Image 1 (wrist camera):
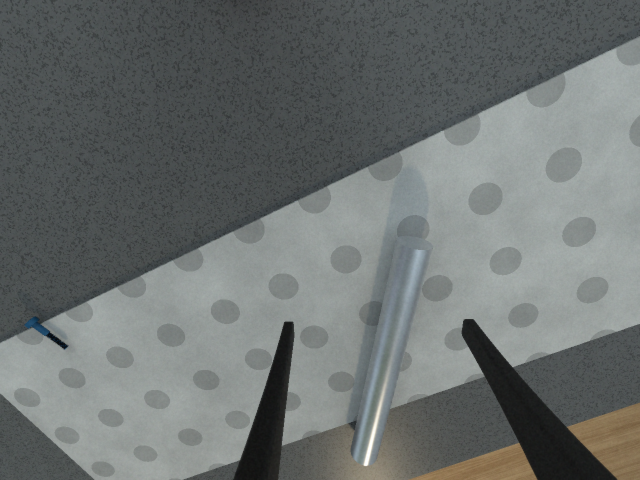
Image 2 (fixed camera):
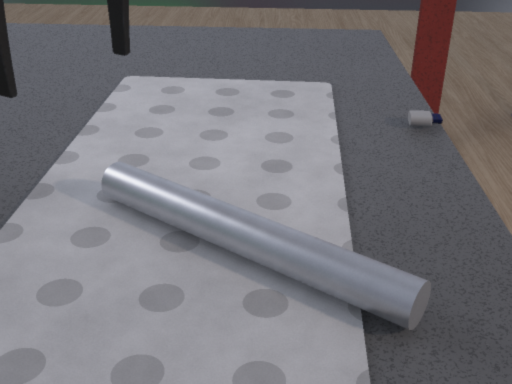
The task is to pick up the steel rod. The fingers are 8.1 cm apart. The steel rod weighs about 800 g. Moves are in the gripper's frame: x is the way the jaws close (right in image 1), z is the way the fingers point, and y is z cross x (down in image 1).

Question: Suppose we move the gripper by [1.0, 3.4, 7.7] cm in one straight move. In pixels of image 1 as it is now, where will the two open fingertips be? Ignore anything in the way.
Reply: [318, 302] and [430, 300]

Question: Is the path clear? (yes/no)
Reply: yes
